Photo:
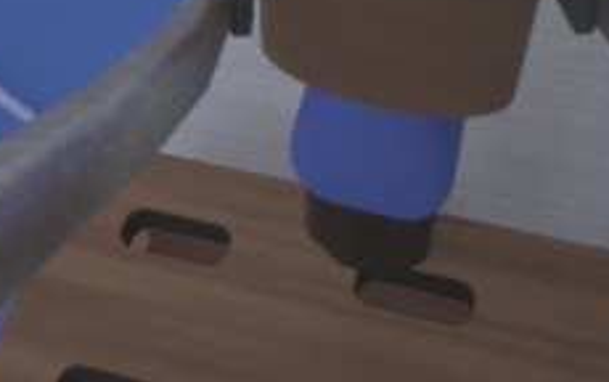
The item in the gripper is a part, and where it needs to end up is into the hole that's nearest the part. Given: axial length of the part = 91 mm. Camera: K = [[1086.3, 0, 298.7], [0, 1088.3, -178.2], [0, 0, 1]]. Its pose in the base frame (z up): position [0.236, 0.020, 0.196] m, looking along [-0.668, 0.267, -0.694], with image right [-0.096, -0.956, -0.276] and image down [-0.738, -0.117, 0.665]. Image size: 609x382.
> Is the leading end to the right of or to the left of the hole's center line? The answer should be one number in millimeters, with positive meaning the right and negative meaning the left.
-6.5

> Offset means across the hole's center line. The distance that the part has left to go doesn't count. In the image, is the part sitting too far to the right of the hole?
No

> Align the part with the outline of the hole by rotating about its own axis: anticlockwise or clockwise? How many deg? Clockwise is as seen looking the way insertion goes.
Clockwise, 1 deg

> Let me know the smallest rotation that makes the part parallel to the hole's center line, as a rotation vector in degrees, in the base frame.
[0, 0, 6]

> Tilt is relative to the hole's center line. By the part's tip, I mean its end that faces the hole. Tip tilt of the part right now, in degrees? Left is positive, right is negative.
+6°

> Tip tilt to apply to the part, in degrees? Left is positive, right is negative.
-6°

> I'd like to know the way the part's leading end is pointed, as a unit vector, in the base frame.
[-0.99, 0.10, 0.00]

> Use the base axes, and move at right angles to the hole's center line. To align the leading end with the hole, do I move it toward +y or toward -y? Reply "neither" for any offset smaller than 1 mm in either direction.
-y

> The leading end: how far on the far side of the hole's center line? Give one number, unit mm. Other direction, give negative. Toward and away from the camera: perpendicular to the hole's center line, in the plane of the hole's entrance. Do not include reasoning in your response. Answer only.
2.5

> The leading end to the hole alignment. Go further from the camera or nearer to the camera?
Nearer

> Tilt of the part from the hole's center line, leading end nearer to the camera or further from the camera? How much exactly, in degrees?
Further, 2 deg

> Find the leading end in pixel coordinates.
(365, 261)

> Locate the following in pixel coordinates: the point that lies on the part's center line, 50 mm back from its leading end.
(385, 60)

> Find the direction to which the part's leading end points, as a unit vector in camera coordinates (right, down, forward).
[0.00, 0.72, 0.69]

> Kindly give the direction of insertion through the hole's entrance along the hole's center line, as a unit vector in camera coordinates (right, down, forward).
[0.10, 0.74, 0.67]

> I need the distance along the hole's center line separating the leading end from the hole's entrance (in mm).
5.3 mm

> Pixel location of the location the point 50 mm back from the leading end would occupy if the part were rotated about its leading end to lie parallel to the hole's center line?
(340, 52)

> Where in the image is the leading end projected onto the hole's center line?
(413, 276)

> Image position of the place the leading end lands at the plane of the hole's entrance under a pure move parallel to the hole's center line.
(367, 279)
